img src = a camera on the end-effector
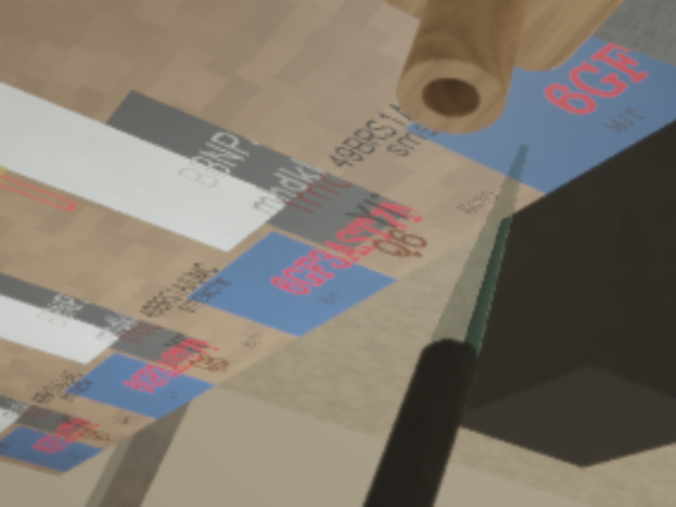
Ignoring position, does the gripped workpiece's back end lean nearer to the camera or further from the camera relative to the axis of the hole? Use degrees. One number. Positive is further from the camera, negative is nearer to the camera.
-1

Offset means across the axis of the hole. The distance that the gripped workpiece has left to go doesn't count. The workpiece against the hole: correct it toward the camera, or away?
toward the camera

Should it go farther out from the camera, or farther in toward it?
Farther in toward the camera, 7.3 mm.

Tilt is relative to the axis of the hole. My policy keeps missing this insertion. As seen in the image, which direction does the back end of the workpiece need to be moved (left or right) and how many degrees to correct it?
Right, 6 degrees

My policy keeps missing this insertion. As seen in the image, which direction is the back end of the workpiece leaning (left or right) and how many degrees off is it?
Left, 6 degrees

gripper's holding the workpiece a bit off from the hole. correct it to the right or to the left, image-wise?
to the left
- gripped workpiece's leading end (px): (524, 147)
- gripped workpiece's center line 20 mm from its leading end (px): (482, 268)
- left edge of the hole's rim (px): (422, 92)
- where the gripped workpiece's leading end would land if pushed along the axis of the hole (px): (524, 145)
